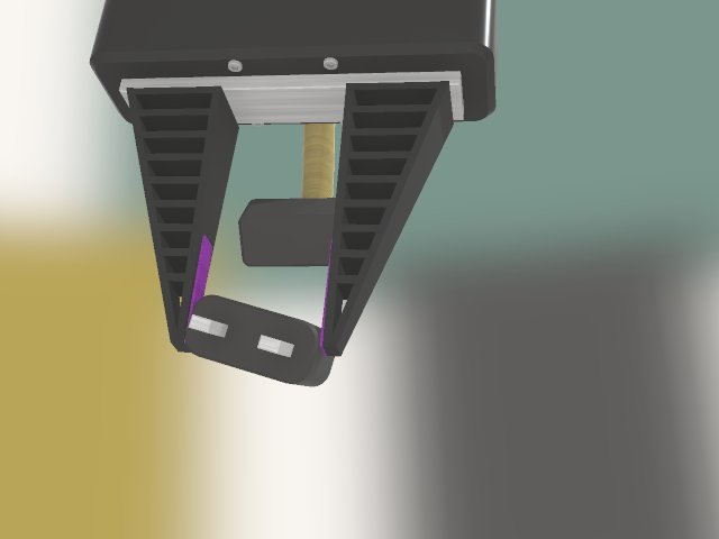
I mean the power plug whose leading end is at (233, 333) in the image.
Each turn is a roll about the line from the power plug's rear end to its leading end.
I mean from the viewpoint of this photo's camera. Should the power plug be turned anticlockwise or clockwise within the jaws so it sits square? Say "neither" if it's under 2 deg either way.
anticlockwise

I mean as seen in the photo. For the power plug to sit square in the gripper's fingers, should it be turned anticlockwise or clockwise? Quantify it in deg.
14.7 deg anticlockwise

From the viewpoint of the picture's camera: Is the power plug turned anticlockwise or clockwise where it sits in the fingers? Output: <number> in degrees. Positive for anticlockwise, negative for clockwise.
-14.7

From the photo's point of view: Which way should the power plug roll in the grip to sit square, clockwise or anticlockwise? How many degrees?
14.7 deg anticlockwise
